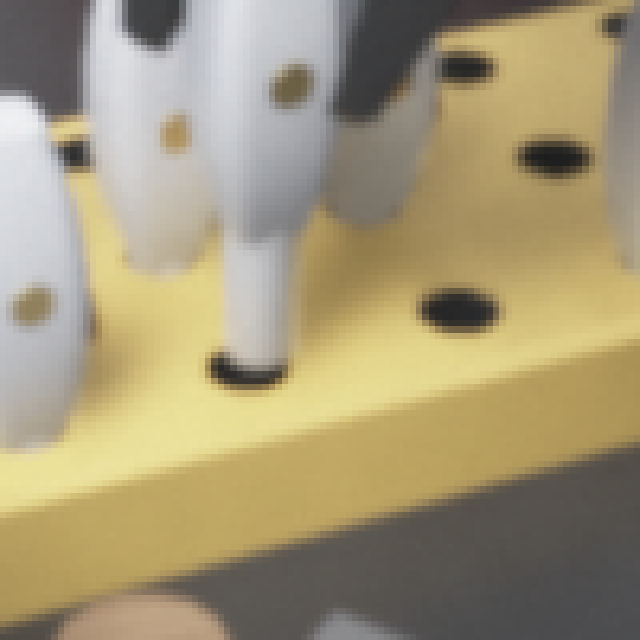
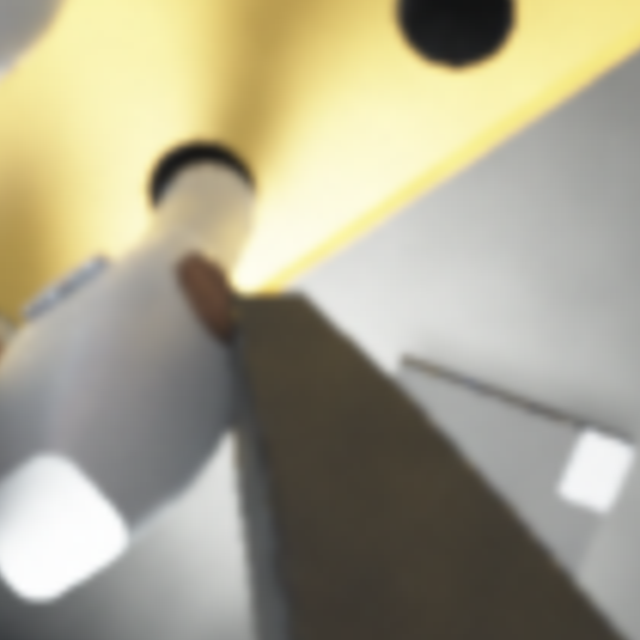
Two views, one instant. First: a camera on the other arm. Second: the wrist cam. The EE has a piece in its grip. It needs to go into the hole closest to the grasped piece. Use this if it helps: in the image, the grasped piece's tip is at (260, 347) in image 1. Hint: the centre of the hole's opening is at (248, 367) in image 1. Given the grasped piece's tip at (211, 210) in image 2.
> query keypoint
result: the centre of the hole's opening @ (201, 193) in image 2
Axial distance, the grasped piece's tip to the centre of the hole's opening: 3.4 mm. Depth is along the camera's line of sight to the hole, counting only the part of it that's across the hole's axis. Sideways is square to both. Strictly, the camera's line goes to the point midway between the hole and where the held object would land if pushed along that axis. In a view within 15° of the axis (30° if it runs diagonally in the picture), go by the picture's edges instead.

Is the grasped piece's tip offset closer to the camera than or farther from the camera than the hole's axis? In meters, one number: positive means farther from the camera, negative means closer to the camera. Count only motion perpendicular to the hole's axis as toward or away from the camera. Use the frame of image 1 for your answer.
-0.001
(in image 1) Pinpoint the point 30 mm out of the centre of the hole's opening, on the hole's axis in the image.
(247, 144)
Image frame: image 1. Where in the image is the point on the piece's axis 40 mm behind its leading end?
(264, 39)
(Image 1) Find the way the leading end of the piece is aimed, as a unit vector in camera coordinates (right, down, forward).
[0.00, 0.71, 0.71]
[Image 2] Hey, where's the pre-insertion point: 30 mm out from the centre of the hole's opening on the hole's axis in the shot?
(121, 321)
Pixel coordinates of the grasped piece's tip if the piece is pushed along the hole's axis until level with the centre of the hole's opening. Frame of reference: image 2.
(219, 197)
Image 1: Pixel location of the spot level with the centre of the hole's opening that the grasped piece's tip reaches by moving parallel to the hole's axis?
(260, 371)
